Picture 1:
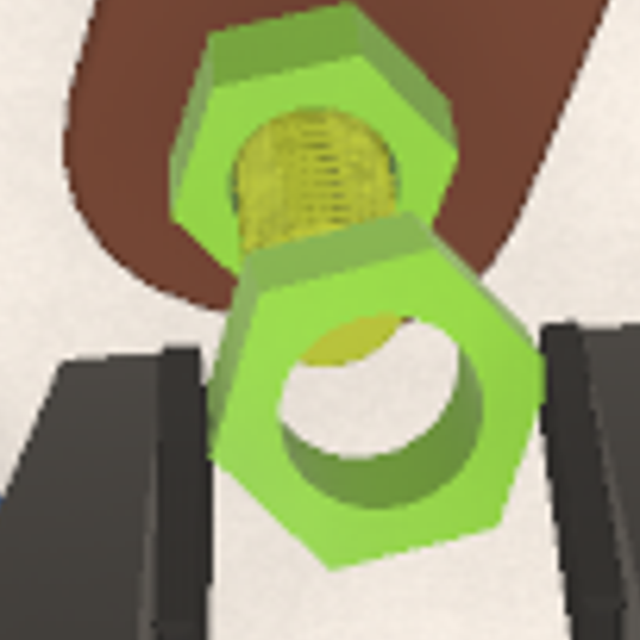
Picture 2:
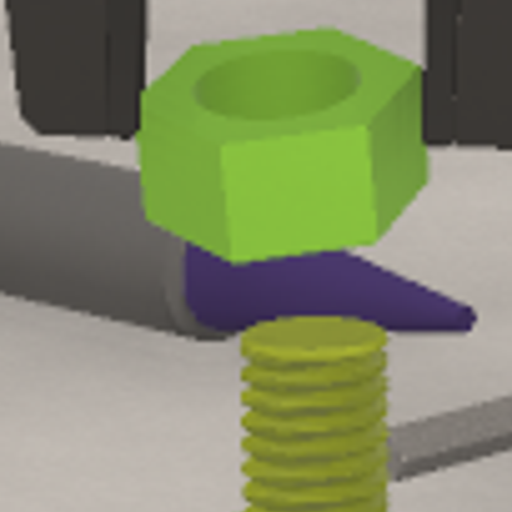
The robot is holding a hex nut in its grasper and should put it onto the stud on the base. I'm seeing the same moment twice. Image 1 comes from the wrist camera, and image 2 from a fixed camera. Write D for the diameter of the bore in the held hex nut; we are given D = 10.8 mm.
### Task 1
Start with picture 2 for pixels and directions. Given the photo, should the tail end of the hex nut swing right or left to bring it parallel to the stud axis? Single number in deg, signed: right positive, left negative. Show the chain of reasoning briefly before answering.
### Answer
Leading end at (289, 203)
10 mm back along its center line: (275, 63)
If it were straight, that would be at (287, 51)
The difference has a component of 12.6 px left
At about 15.75 px/mm, that's 12.6 / 15.75 = 0.8 mm
Its tail end leans asin(0.8 / 10) = 5° that way, so its leading end points right
Final answer: 5
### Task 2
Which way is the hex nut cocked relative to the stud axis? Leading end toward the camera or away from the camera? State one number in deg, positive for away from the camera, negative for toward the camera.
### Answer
13
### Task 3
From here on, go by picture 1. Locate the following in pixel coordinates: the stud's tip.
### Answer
(327, 299)
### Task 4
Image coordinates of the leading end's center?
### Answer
(361, 365)
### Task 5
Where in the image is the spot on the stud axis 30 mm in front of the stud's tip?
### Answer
(360, 602)
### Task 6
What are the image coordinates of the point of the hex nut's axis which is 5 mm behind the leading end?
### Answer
(373, 393)
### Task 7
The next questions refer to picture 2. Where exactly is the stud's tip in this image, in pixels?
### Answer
(314, 333)
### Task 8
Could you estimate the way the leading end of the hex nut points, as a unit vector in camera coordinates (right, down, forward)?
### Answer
[0.03, 0.90, 0.43]
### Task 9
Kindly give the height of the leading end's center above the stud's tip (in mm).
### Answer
8.9 mm
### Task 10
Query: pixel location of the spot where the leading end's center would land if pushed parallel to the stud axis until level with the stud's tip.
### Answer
(290, 335)
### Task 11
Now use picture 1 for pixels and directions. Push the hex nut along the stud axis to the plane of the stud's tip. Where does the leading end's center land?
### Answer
(351, 287)
